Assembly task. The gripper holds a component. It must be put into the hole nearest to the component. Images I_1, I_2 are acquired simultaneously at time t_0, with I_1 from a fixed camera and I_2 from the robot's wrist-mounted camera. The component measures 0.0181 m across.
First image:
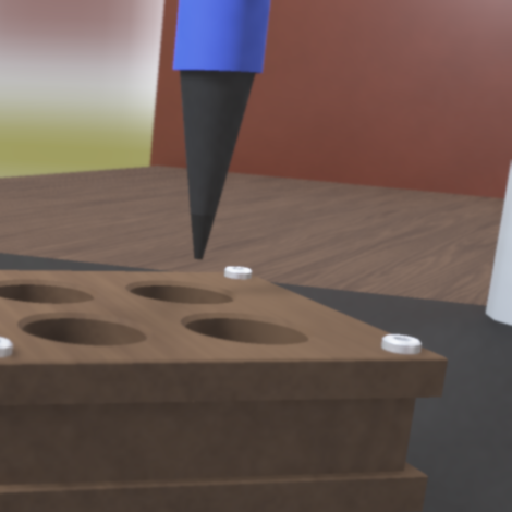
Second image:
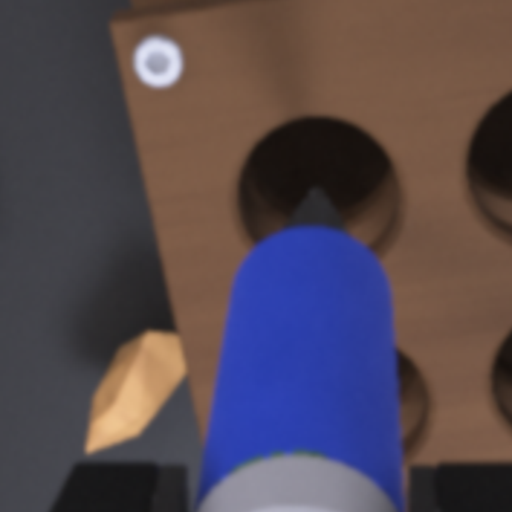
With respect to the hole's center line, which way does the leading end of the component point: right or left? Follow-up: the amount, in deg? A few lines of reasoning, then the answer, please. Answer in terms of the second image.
Leading end at (317, 194)
50 mm back along its center line: (309, 340)
If it were straight, that would be at (309, 340)
The difference has a component of 0.1 px right
At about 9.41 px/mm, that's 0.1 / 9.41 = 0.0 mm
Its tail end leans asin(0.0 / 50) = 0° that way
Answer: 0 degrees

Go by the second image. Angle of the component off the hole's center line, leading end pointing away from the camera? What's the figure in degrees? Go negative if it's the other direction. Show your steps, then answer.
If it were straight, the component would be seen about 18° from end-on
It's seen about 18° from end-on
Its tail end leans 18 - 18 = 0°
Answer: 0

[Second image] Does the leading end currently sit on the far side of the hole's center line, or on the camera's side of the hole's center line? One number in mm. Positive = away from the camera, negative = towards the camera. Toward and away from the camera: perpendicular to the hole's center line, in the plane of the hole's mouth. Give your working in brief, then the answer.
The second image: leading end at (317, 194), hole at (318, 199)
The first image: leading end at (198, 259), hole at (181, 291)
Let g be the gap along the axis, d the offset away from the second image's camera, and s the offset to the right in the second image
s ≈ -0.2 mm
In the second image it looks -0.6 mm out along the axis: 0.3 g + 0.95 d = -0.6
In the first image it looks 7.4 mm out along the axis: 0.98 g - 0.04 d - 0.19 s = 7.4
Solving: g = 7.4 mm, d = -3.0 mm
Answer: -3.0

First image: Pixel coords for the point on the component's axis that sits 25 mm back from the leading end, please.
(210, 142)

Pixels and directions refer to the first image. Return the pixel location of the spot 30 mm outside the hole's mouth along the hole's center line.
(194, 153)

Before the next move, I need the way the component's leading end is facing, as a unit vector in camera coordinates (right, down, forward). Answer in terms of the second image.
[0.00, -0.52, 0.86]

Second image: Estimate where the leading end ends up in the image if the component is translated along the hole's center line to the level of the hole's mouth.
(318, 177)

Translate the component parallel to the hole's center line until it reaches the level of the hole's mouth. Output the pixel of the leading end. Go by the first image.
(195, 292)

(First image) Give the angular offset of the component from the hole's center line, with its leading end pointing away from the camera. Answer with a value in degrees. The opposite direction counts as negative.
0

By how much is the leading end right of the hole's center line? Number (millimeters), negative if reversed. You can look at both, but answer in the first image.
2.9

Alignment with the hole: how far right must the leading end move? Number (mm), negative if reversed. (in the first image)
-2.9
